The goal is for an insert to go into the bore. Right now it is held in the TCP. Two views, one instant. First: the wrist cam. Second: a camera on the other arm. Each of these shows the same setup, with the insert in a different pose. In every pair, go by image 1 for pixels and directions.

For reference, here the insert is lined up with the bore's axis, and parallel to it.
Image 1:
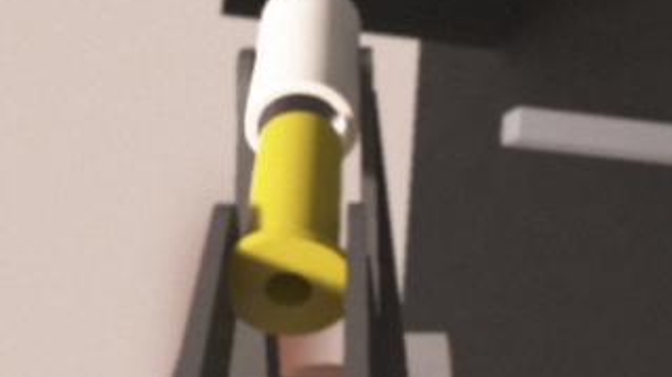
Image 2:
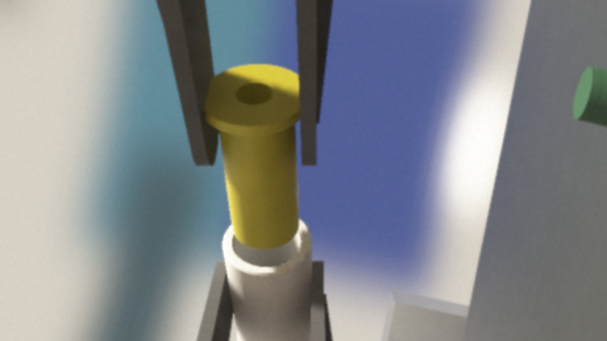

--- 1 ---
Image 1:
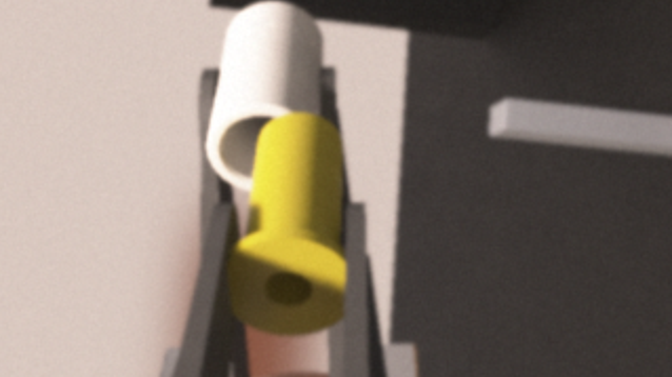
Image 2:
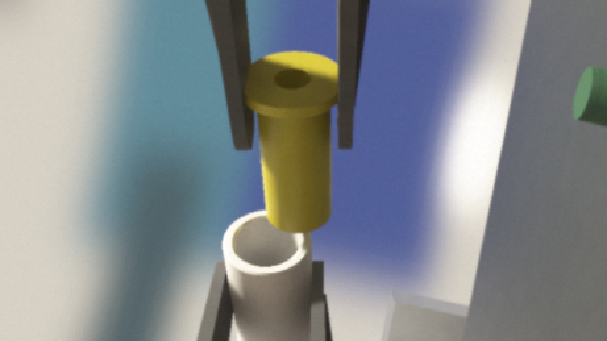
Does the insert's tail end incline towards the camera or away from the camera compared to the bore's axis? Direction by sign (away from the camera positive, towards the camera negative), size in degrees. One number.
-1
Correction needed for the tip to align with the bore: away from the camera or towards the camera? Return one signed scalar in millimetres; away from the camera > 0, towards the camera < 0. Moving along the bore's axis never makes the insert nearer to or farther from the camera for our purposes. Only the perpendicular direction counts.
5
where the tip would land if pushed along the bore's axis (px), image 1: [302, 130]
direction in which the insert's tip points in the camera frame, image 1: [0.01, -0.57, 0.82]
